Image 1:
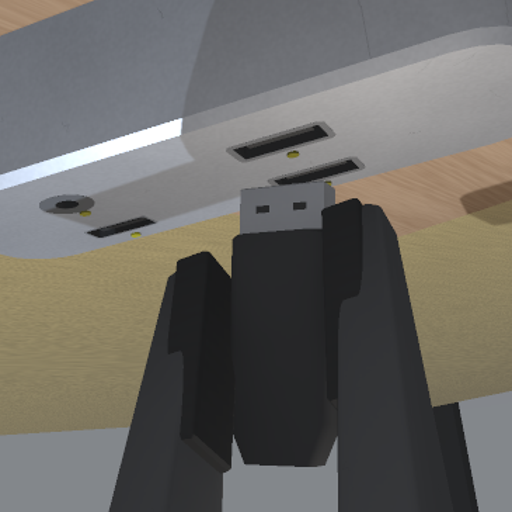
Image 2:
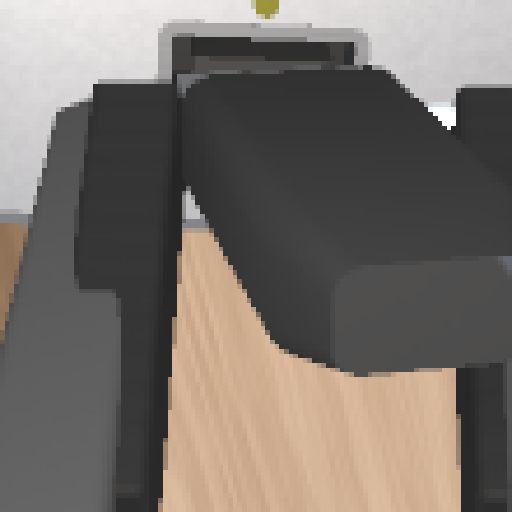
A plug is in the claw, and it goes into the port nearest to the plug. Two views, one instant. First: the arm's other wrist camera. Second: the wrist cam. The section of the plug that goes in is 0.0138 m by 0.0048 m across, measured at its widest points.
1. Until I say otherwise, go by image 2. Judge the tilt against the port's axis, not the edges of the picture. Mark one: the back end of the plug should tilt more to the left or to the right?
left
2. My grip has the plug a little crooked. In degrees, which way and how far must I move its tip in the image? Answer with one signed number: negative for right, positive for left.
-10°
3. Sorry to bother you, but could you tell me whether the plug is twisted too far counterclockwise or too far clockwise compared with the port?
Counterclockwise
